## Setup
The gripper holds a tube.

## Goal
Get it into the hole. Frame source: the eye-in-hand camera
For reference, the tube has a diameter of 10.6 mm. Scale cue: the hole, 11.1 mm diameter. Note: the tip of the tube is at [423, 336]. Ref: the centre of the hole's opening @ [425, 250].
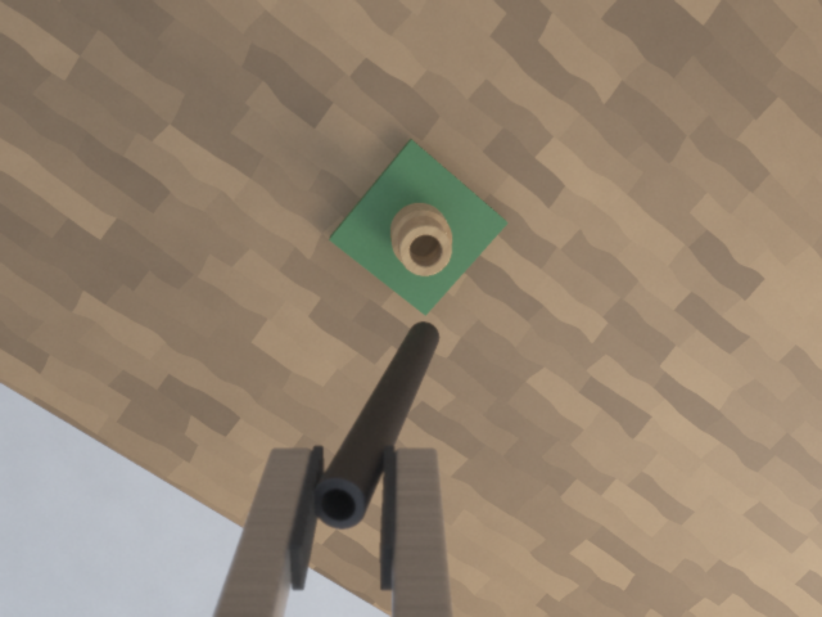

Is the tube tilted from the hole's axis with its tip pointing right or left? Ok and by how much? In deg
11° right
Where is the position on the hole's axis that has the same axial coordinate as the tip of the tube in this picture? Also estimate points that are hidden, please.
[428, 259]
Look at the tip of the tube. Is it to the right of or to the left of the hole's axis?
Left
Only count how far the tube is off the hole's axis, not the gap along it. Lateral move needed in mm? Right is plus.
8.2 mm
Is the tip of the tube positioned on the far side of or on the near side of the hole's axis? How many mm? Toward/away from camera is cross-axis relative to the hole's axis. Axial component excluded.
25.4 mm to the far side
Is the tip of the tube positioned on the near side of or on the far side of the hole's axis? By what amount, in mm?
25.4 mm to the far side
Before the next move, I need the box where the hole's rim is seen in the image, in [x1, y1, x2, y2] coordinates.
[409, 234, 441, 266]
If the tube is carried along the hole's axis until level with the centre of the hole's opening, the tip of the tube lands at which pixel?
[421, 325]
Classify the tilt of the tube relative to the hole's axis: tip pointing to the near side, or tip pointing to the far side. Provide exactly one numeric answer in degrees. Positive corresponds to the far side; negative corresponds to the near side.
8
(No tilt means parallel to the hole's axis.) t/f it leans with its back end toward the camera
true
